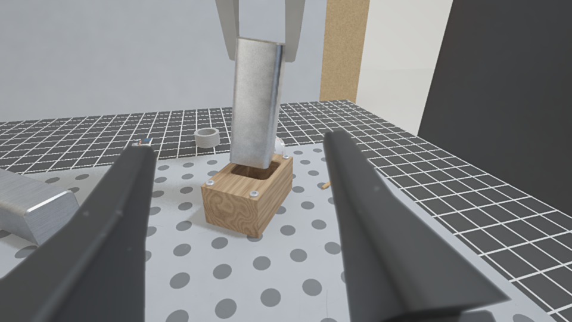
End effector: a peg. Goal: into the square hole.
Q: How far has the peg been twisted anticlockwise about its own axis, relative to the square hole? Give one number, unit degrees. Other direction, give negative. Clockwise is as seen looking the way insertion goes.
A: 14
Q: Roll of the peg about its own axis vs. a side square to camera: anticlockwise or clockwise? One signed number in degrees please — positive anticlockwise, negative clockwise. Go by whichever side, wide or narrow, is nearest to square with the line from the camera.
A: -11
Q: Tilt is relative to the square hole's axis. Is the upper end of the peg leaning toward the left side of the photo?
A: No
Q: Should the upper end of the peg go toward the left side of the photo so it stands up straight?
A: Yes
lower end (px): [252, 159]
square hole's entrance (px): [256, 166]
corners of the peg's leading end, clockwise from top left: [240, 149], [272, 155], [266, 169], [229, 163]
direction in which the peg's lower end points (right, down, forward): [-0.13, 0.90, 0.42]
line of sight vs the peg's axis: 65°
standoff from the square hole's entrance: 7.4 mm
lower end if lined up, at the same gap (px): [255, 159]
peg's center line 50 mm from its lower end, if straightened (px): [249, 104]
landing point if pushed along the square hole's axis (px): [252, 166]
